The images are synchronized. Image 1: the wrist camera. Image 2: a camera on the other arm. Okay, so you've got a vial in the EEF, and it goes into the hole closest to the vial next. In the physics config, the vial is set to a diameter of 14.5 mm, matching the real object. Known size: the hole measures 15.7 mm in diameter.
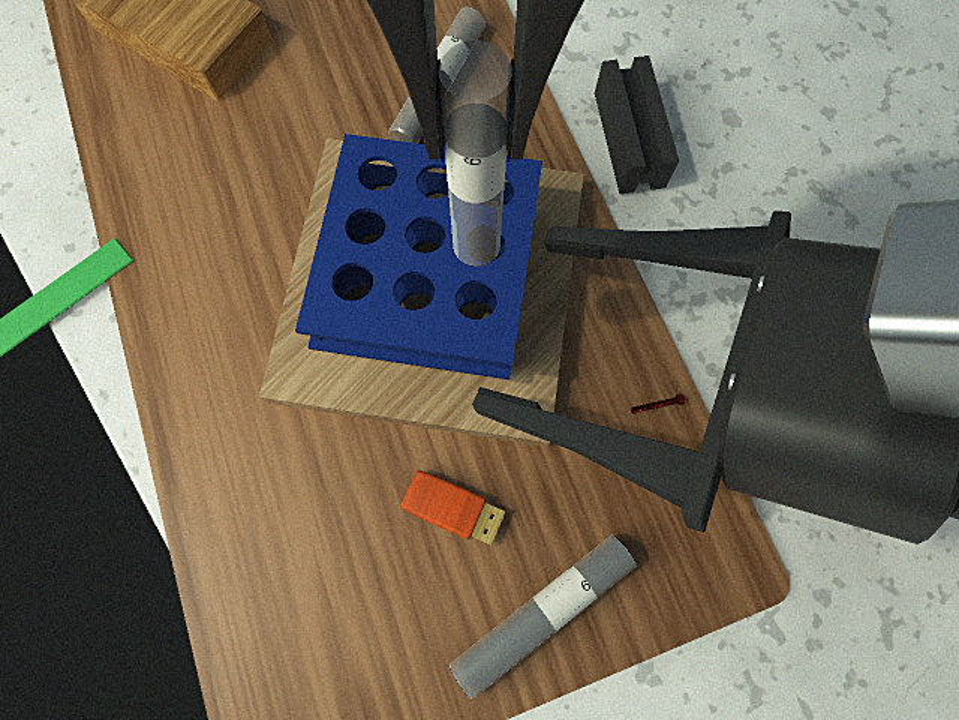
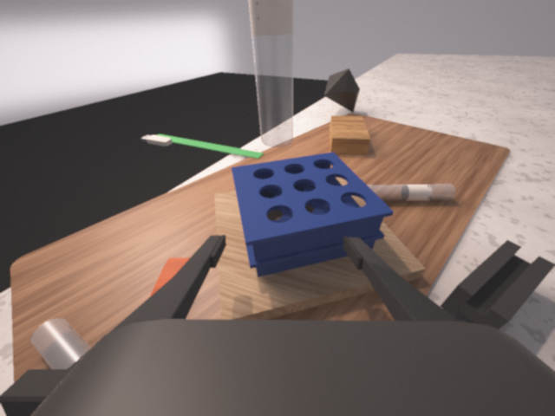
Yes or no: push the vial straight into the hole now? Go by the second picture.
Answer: Yes. It's lined up and straight, so slide it straight in.
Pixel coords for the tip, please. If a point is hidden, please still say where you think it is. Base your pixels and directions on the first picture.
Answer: (476, 246)
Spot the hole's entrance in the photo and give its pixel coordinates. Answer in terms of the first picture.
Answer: (476, 299)
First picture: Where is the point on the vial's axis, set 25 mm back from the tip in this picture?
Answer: (476, 205)
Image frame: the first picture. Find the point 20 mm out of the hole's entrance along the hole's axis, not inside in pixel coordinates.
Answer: (476, 278)
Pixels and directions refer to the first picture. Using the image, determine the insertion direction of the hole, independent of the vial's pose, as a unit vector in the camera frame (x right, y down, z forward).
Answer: [0.00, 0.30, 0.95]
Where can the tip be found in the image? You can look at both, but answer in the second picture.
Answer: (277, 141)
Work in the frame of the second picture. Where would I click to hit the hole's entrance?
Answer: (279, 213)
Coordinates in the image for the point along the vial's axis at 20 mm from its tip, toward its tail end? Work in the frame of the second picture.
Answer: (275, 93)
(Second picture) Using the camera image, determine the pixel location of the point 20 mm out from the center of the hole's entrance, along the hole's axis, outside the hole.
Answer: (278, 184)
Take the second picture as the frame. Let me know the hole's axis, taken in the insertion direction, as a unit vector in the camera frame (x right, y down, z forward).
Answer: [0.04, 0.77, 0.64]
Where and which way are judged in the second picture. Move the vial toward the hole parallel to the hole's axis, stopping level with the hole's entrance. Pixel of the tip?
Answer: (280, 213)
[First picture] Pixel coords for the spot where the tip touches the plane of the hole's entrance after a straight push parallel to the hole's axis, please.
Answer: (476, 299)
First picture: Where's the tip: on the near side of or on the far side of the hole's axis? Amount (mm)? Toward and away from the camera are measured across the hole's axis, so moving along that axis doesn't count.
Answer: 0 mm
